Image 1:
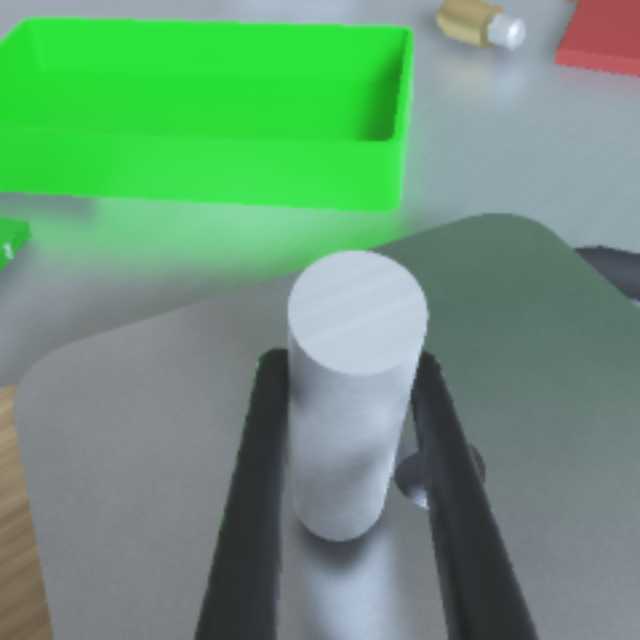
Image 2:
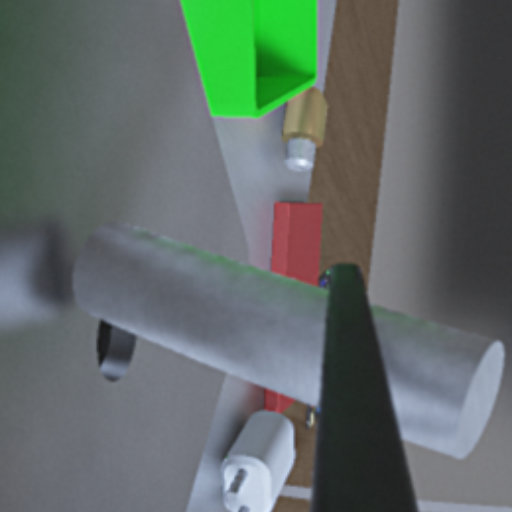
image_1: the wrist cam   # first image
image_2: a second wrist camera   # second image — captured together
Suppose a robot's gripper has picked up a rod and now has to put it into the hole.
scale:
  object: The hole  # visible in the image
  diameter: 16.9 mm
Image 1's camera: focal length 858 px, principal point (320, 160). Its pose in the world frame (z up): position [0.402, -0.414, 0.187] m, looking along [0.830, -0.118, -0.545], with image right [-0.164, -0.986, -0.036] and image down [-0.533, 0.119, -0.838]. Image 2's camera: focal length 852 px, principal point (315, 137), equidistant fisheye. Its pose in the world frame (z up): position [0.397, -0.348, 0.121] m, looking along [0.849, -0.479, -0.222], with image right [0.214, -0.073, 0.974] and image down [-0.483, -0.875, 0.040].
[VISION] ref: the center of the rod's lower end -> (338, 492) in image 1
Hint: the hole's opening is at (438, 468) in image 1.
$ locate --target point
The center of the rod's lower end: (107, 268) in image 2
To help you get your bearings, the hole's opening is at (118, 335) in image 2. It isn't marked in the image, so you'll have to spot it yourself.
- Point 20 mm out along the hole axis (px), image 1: (443, 392)
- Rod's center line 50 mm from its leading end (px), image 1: (352, 362)
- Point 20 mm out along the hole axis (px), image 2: (222, 348)
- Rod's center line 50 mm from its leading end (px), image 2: (386, 369)
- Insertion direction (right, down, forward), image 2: [-0.97, -0.04, 0.22]
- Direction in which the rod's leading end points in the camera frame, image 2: [-0.86, -0.19, 0.48]
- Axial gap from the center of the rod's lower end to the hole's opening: 4.4 mm
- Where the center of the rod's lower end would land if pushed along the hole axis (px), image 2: (83, 266)
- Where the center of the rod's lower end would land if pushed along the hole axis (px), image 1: (338, 507)

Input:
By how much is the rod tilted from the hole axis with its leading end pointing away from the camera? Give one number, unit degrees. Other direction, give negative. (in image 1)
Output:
18

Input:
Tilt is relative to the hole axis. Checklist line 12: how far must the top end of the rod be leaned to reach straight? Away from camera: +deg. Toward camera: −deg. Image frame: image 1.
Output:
18°

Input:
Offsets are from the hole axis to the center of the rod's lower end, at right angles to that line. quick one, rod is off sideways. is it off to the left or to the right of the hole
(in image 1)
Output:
to the left

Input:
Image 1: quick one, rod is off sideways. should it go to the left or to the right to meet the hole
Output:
to the right

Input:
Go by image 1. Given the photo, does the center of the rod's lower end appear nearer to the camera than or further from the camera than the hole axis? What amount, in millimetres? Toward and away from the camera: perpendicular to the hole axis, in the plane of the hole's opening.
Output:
Nearer, 8.9 mm
